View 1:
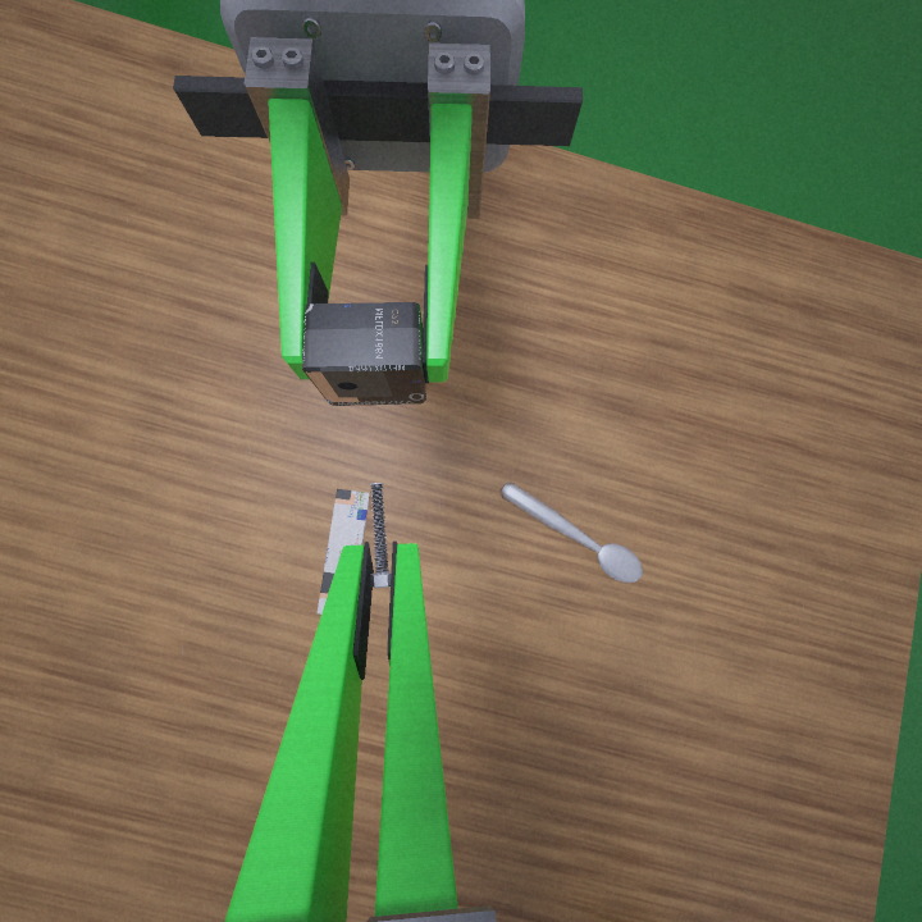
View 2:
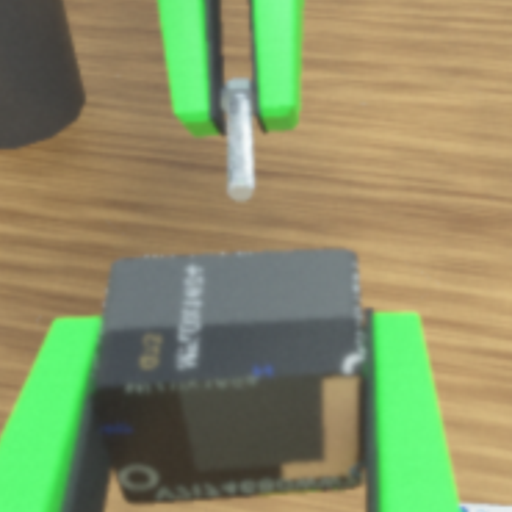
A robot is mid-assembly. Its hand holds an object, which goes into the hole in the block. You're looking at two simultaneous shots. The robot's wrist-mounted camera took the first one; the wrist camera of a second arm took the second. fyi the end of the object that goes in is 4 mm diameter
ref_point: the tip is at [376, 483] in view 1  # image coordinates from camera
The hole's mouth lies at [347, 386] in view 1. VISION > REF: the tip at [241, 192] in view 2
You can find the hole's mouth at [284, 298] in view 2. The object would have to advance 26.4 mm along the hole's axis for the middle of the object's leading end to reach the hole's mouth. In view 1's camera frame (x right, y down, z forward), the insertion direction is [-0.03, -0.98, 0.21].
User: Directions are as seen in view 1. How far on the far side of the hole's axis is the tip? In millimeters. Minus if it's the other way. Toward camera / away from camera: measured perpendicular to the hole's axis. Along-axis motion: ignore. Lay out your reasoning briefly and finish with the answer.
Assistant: View 1: tip at [376, 483], hole at [347, 386]
View 2: tip at [241, 192], hole at [284, 298]
Let g be the gap along the axis, d the offset away from view 1's camera, and s the offset to the right in view 1
s ≈ 8.3 mm
In view 1 it looks 26.5 mm out along the axis: 0.93 g + 0.37 d - 0.01 s = 26.5
In view 2 it looks 16.6 mm out along the axis: 0.8 g - 0.59 d - 0.14 s = 16.6
Solving: g = 26.3 mm, d = 5.6 mm
Final answer: 5.6
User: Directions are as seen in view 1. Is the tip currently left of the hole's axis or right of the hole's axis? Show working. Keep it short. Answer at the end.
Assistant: Tip at [376, 483], hole at [347, 386]
Gap along the axis ≈ 26.4 mm
Pushed straight in, it lands at [377, 394]
Its miss has a component of 29.8 px right
Scale that way ≈ 3.58 px/mm
Offset = 29.8 / 3.58 = 8.3 mm
Final answer: Right
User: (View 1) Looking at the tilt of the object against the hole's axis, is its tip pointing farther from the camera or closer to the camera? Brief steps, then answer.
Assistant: If it were straight, the object would be seen about 80° from end-on
It's seen about 87° from end-on
Its tail end leans 87 - 80 = 7° farther from the camera, so its tip points closer to the camera
Final answer: Closer
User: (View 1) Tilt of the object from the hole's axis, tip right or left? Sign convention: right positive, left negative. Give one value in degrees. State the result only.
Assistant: -4
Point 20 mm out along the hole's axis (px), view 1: [346, 456]
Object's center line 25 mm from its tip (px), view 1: [382, 573]
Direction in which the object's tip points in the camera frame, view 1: [-0.08, -0.99, 0.09]
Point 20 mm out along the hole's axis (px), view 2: [284, 189]
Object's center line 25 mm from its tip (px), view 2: [239, 103]
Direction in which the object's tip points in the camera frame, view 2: [0.15, 0.58, -0.80]
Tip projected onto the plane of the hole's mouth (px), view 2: [235, 333]
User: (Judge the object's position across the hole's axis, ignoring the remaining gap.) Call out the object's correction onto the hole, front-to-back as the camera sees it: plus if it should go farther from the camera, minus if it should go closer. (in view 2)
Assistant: -7.7 mm
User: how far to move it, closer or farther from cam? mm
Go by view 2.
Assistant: closer, 7.7 mm
